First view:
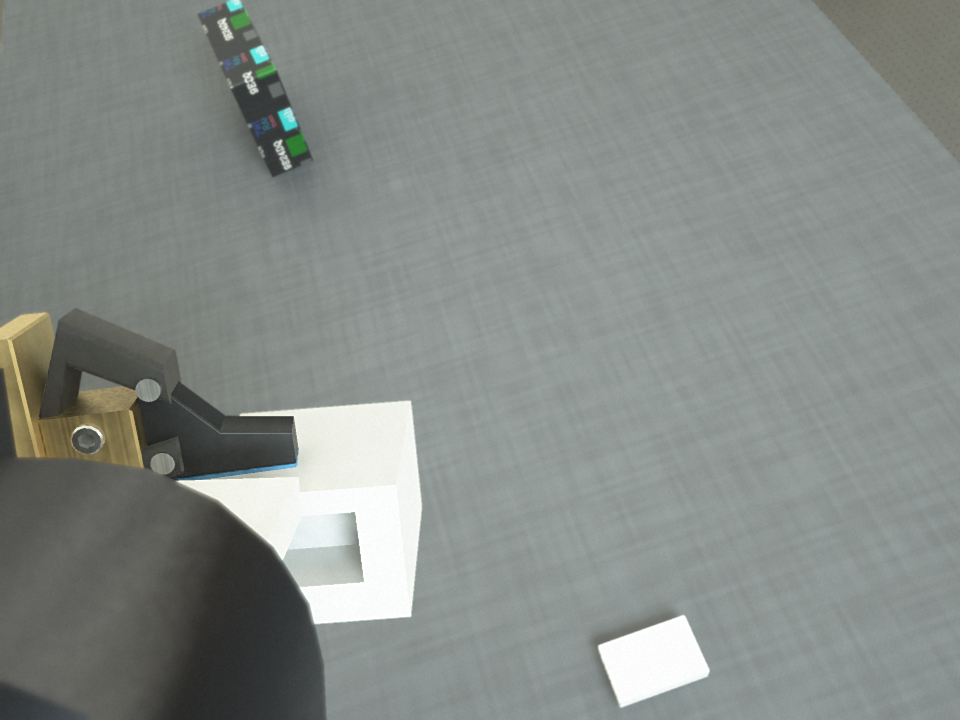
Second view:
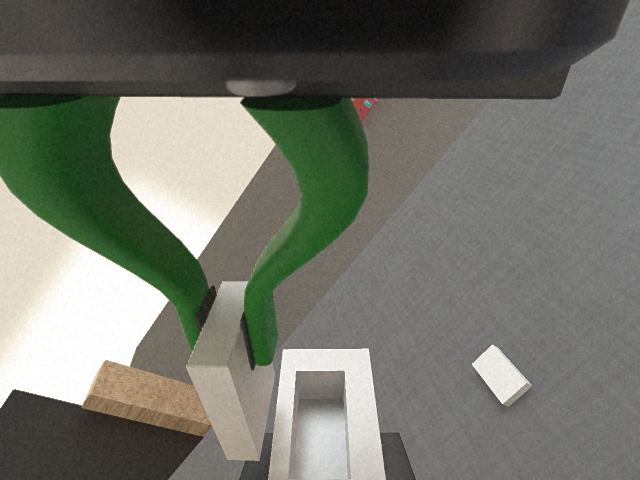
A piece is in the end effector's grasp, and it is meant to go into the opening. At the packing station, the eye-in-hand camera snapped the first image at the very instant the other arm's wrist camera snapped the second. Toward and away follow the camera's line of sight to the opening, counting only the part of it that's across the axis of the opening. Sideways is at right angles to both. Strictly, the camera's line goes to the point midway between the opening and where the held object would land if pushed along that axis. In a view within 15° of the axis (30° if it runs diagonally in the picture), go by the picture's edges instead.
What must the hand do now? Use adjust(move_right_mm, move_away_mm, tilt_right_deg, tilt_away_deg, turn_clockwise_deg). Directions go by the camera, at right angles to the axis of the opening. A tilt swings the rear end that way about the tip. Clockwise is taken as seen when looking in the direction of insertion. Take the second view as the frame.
adjust(17.0, 0.2, 2, 0, -3)
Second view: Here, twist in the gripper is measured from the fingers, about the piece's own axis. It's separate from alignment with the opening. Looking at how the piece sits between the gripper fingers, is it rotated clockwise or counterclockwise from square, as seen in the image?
Counterclockwise
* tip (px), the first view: [238, 498]
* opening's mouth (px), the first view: [283, 553]
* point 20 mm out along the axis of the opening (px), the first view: [259, 612]
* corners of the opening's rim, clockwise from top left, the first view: [200, 523], [355, 511], [364, 582], [213, 593]
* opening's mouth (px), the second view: [319, 418]
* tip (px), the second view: [253, 413]
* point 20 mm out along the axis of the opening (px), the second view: [318, 375]
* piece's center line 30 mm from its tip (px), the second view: [229, 335]
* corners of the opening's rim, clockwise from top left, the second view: [295, 371], [344, 370], [350, 479], [288, 479]
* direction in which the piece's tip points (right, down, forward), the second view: [0.05, 0.82, 0.57]
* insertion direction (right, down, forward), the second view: [0.01, 0.82, 0.57]
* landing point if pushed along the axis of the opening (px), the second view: [258, 432]
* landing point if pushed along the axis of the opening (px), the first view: [251, 476]
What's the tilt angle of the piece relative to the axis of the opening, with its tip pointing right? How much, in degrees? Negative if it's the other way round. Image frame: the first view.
1
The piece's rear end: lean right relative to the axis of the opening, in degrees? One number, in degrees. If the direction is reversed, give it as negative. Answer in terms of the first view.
-1
